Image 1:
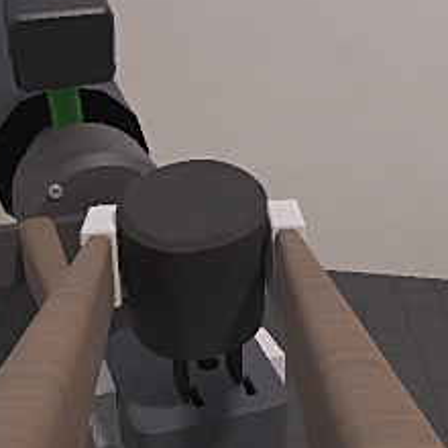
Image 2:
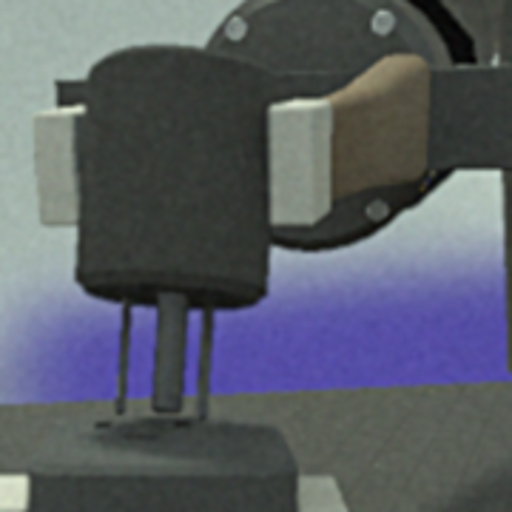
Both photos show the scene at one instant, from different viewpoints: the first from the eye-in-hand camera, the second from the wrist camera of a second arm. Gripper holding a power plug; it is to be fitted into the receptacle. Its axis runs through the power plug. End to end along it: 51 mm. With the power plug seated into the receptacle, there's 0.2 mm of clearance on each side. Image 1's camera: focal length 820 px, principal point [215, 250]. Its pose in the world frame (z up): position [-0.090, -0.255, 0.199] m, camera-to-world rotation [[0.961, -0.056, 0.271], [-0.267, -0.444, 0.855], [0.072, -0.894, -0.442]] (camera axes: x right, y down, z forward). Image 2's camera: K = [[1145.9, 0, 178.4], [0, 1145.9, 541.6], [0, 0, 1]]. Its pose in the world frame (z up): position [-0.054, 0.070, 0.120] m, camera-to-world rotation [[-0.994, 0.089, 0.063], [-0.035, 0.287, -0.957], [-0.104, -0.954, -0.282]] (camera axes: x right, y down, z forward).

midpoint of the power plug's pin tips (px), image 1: [199, 368]
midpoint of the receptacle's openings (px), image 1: [215, 377]
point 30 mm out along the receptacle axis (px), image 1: [212, 266]
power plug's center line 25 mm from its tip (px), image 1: [196, 293]
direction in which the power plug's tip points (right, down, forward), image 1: [0.02, 0.74, 0.67]
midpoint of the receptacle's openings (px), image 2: [142, 429]
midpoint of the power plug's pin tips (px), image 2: [163, 415]
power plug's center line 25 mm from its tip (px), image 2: [174, 249]
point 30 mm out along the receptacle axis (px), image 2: [140, 227]
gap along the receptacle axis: 2 mm
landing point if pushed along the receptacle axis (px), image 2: [163, 431]
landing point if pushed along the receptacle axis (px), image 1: [200, 377]
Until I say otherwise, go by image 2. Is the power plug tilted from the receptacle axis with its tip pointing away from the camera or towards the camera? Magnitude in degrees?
13° towards
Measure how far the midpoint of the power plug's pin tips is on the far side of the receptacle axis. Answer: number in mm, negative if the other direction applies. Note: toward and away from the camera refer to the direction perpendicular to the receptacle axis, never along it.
-1
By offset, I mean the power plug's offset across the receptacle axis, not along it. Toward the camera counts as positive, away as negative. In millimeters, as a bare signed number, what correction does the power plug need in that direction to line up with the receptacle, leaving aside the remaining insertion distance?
-1
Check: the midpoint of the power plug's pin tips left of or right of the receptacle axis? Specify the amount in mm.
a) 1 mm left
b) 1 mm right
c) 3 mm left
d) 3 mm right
d
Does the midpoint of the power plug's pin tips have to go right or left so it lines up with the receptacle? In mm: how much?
3 mm left
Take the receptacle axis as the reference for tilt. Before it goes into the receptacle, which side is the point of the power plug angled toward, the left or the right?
It's angled toward the left.
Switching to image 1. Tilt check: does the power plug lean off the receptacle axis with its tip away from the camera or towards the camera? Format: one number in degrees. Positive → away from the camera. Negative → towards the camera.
13
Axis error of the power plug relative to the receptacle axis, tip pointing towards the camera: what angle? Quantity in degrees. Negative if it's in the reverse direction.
-13
